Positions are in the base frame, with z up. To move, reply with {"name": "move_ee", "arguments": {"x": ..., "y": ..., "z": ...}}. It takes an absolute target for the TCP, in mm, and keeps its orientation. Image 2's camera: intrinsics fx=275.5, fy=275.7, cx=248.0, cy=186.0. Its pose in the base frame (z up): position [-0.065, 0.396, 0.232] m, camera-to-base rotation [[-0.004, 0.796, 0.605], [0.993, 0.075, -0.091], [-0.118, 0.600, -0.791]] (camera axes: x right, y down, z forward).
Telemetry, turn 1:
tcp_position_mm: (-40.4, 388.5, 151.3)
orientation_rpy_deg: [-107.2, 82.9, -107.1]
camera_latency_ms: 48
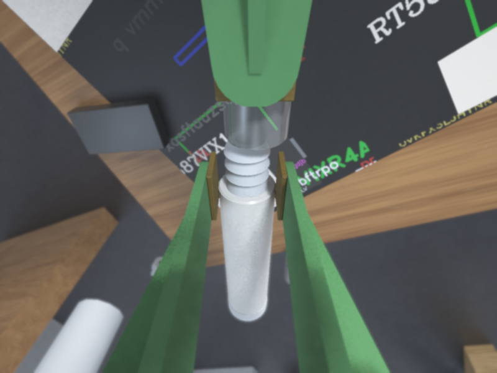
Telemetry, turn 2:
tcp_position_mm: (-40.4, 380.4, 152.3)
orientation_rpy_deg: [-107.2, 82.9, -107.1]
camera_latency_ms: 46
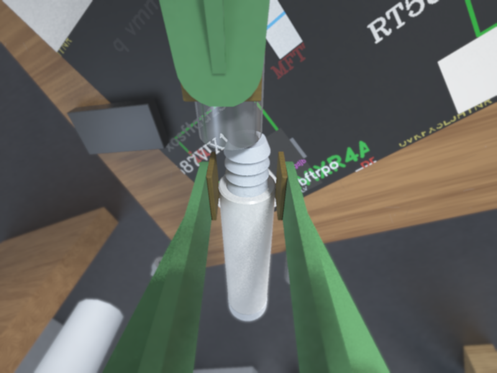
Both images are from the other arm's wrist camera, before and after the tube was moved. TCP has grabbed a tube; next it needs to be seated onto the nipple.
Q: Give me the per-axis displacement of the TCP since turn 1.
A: (0.0, -8.1, 1.0)
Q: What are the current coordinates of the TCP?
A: (-40.4, 380.4, 152.3)
